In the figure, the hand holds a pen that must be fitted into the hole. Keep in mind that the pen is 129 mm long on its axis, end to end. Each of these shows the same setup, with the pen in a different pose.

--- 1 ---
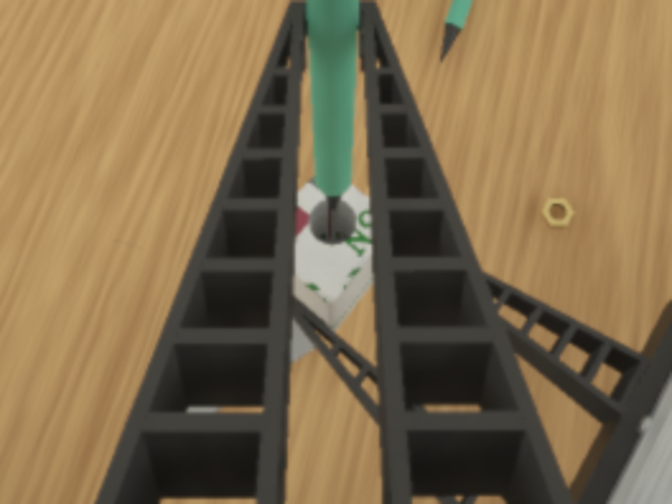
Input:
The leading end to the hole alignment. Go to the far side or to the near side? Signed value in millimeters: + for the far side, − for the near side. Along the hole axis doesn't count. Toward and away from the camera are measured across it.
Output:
-2.5

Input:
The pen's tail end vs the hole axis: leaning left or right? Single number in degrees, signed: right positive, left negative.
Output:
0

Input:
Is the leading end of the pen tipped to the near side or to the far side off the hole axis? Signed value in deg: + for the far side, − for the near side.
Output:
0

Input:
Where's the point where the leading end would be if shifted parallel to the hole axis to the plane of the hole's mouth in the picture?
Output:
(333, 213)

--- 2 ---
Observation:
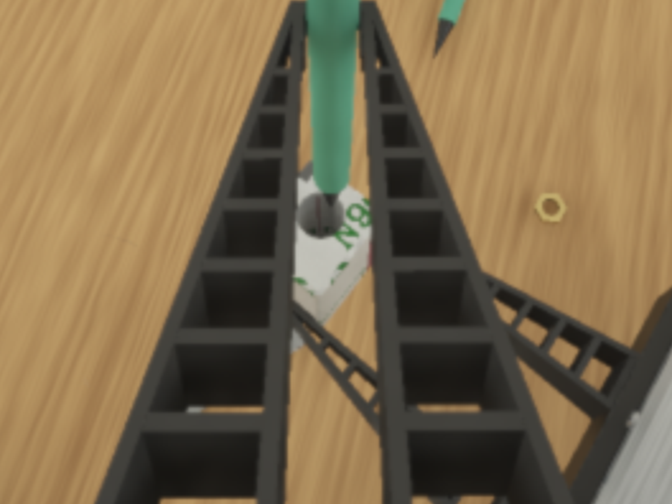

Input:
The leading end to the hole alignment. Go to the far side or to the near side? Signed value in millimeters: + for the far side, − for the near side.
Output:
-2.6

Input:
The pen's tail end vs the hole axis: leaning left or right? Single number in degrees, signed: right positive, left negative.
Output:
0

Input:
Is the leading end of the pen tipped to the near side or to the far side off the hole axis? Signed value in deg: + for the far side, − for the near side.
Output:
0

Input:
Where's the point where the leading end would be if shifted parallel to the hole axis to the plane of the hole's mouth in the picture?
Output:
(331, 206)

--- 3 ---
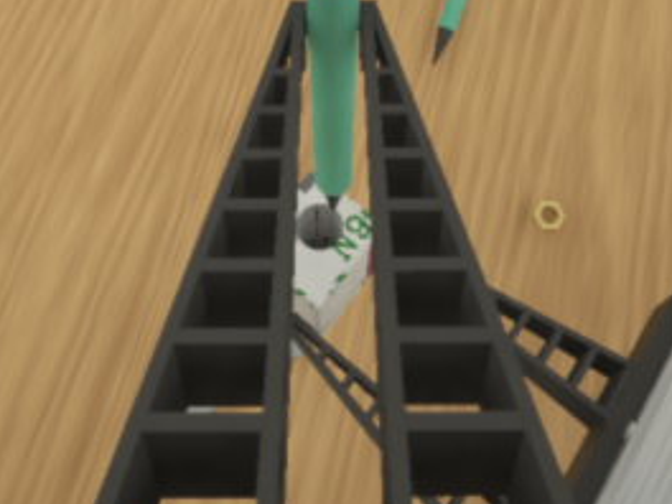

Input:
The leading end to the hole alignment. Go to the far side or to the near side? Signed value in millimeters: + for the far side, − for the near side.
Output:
-3.5

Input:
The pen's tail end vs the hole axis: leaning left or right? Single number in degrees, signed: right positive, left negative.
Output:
0

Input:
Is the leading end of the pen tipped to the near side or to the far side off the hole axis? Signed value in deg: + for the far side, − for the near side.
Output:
0

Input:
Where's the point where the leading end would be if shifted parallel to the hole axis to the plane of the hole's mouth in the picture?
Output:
(333, 214)

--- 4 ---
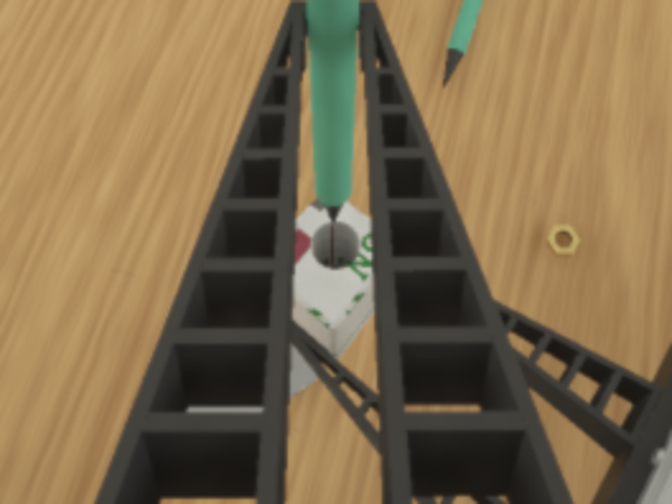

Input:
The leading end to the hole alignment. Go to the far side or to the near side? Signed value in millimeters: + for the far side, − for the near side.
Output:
-5.9

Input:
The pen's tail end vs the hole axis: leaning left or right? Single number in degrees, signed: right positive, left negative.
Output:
0

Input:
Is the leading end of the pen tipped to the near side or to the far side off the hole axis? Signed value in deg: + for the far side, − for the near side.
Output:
0

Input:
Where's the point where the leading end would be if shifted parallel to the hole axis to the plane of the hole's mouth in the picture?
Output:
(333, 225)

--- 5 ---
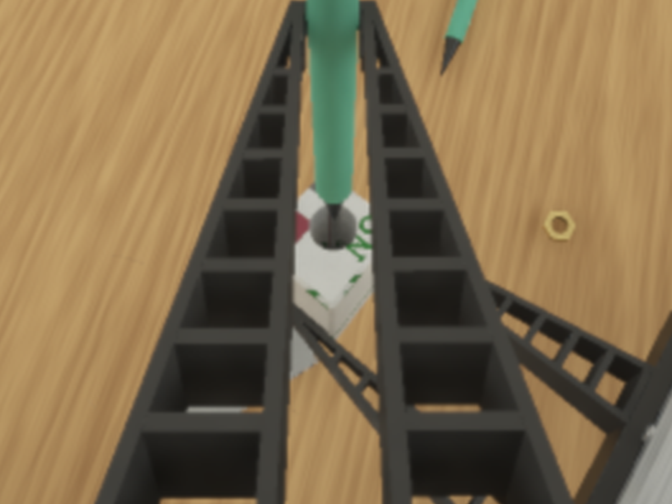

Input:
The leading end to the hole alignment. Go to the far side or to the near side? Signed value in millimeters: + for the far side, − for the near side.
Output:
-1.3

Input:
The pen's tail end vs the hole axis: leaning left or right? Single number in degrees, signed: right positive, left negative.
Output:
0

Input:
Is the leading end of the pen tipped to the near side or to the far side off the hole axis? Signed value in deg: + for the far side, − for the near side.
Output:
0

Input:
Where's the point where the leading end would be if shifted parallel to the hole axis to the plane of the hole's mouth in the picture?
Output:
(334, 222)

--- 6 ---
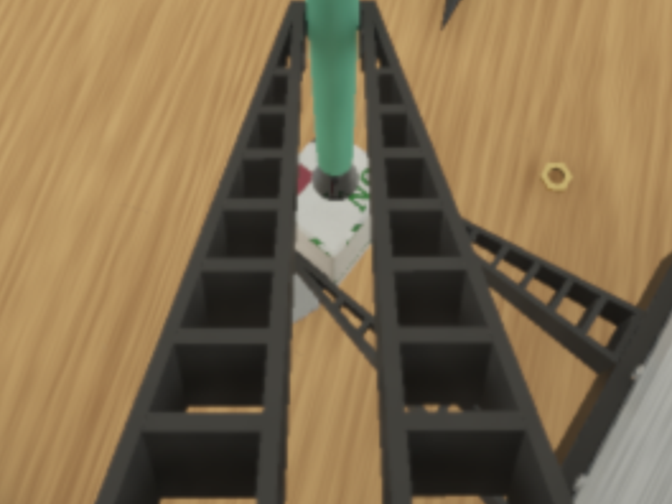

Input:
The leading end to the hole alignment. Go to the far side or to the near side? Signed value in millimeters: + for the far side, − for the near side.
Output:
1.6

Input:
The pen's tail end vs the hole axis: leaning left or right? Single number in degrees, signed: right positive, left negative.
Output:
0

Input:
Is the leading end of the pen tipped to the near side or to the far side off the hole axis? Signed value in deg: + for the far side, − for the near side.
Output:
3

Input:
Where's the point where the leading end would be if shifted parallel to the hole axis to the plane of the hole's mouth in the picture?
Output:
(335, 183)
